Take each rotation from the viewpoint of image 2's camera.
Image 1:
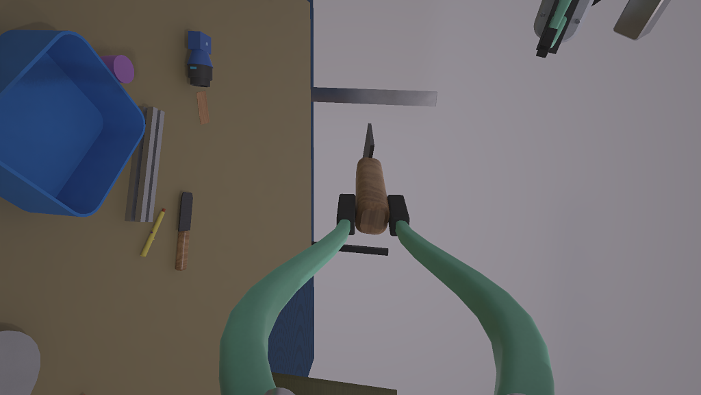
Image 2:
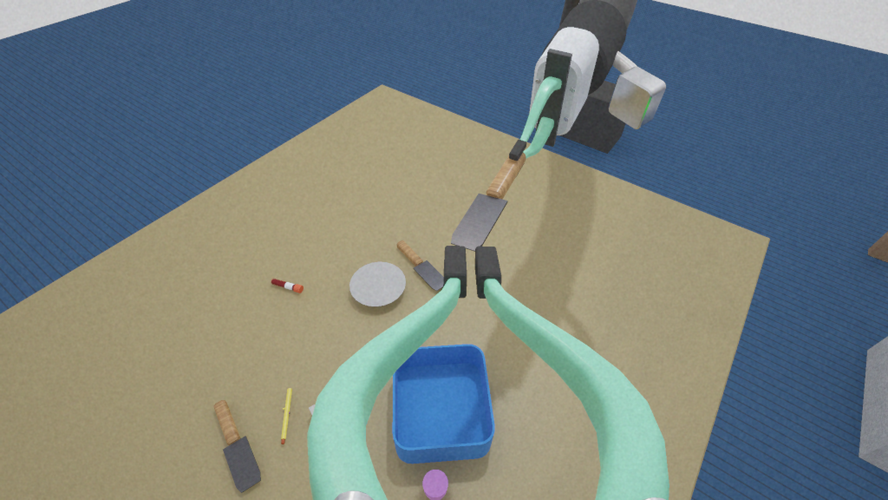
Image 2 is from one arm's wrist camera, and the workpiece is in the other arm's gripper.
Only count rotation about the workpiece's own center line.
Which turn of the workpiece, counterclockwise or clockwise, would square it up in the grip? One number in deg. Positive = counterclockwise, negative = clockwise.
-7
